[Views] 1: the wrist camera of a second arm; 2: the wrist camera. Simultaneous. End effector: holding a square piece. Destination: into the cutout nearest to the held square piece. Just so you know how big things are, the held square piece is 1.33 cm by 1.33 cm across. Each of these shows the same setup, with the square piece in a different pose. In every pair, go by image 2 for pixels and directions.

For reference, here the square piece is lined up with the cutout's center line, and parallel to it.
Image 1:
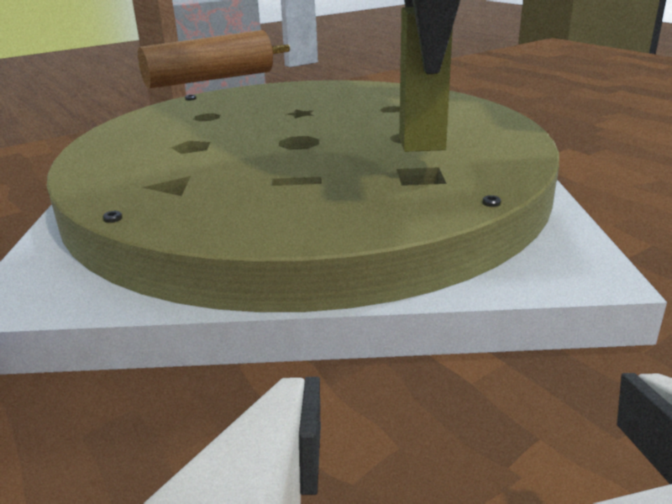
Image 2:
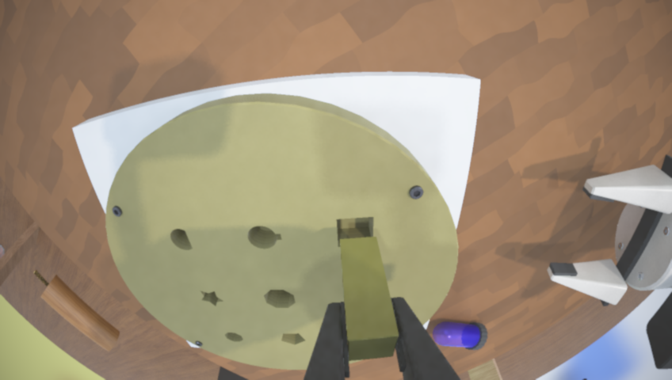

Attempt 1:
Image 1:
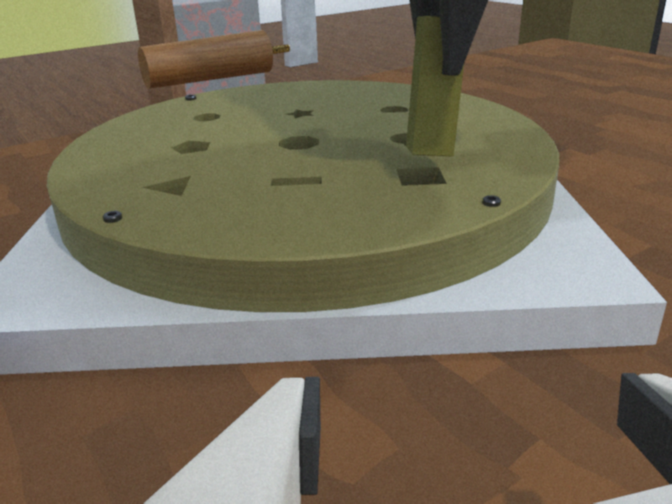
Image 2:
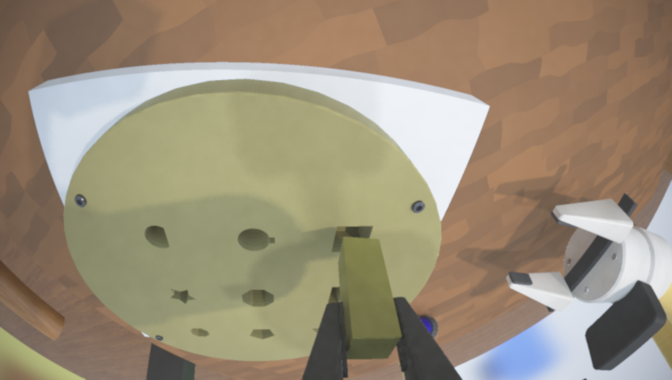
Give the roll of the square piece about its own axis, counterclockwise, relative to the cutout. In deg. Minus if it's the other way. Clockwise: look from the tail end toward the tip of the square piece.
1
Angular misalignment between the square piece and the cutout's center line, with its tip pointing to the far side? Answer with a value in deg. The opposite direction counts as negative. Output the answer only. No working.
8
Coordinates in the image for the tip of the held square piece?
(357, 250)
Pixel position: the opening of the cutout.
(351, 239)
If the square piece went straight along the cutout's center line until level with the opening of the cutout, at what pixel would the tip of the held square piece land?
(352, 235)

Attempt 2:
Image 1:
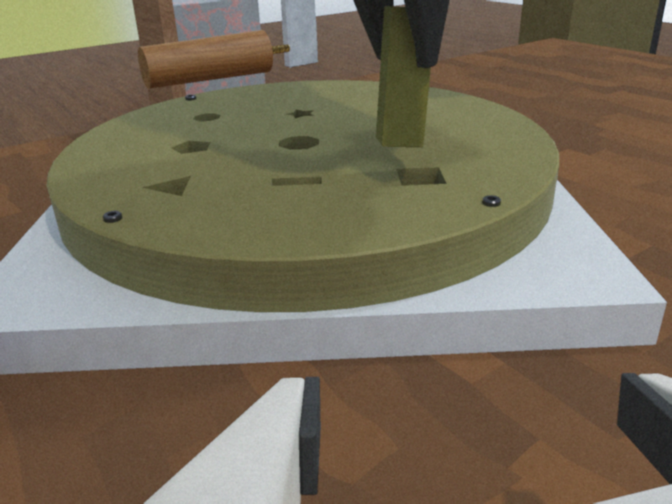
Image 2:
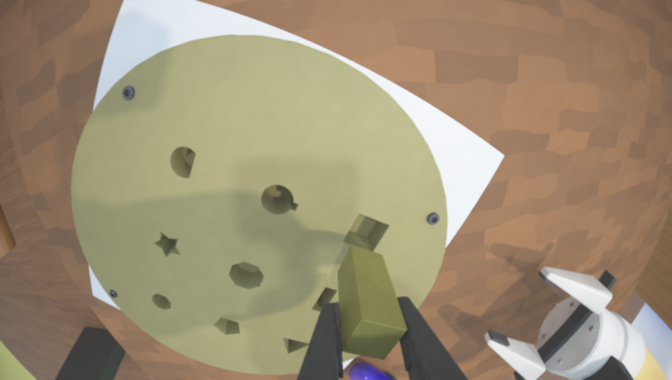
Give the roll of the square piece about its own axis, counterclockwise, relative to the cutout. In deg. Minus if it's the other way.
4
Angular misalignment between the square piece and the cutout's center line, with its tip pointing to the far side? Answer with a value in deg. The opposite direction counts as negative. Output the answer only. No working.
8
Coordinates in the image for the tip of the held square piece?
(359, 263)
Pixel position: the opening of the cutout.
(366, 233)
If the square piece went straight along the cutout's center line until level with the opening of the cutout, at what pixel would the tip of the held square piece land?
(355, 246)

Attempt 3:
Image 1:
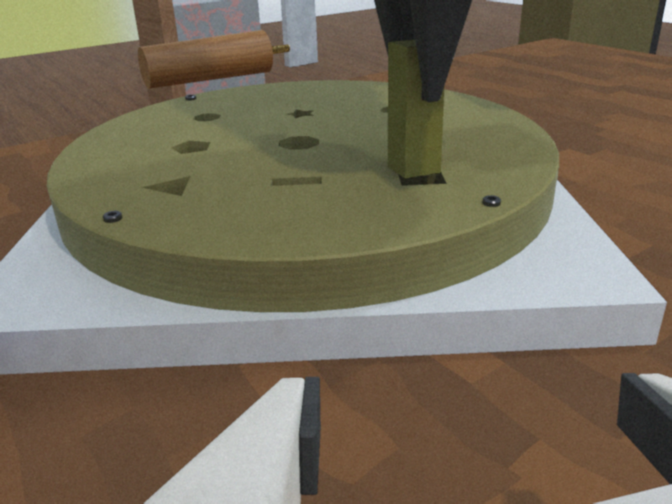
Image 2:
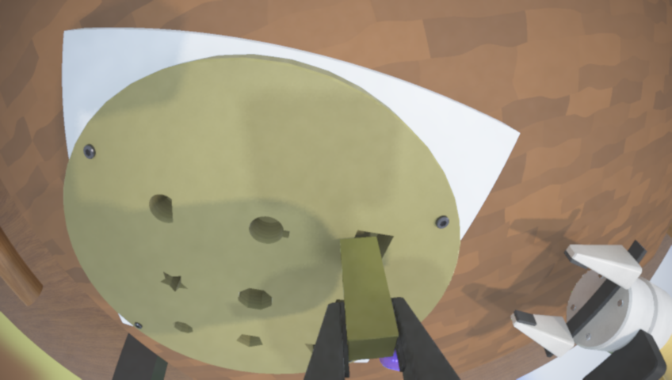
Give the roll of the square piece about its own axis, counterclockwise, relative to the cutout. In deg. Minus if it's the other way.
19
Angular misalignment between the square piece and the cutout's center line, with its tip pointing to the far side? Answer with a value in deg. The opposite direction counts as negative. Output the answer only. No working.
2
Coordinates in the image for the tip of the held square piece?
(358, 250)
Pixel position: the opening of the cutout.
(369, 247)
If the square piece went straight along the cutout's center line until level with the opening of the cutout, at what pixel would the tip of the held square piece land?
(357, 249)
